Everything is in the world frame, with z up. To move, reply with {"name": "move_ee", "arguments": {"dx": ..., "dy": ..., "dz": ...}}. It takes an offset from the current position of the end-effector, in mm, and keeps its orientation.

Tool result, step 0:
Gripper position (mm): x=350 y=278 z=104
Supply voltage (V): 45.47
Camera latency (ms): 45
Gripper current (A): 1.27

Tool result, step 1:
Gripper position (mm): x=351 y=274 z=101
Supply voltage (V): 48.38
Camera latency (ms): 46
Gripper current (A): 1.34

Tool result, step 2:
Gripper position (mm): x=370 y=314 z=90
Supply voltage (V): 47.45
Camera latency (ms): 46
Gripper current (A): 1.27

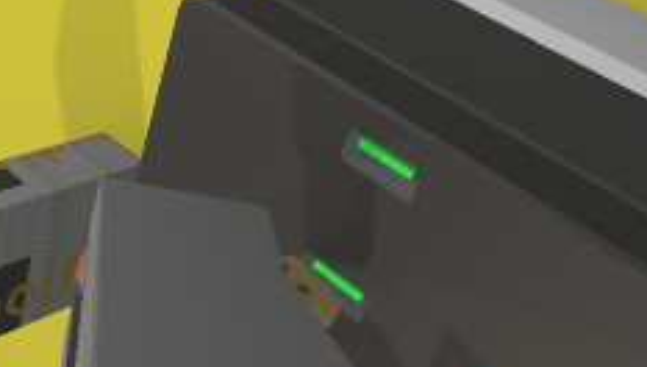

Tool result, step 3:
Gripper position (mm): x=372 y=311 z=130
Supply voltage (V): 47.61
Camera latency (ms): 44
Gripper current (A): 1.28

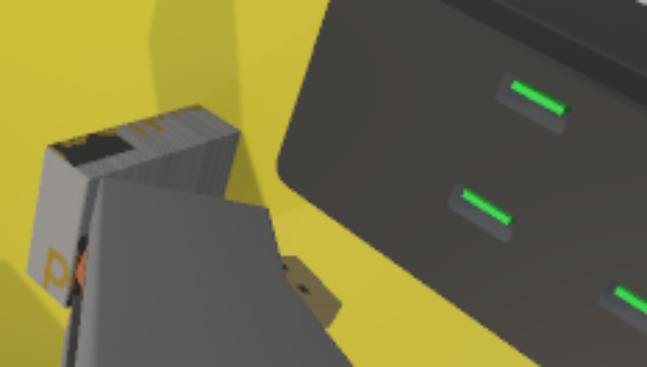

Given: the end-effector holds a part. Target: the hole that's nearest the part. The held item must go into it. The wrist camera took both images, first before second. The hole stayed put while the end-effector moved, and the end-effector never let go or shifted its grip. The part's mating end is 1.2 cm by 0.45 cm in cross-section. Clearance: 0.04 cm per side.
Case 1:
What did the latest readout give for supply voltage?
47.61 V
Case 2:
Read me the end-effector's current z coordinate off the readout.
130 mm
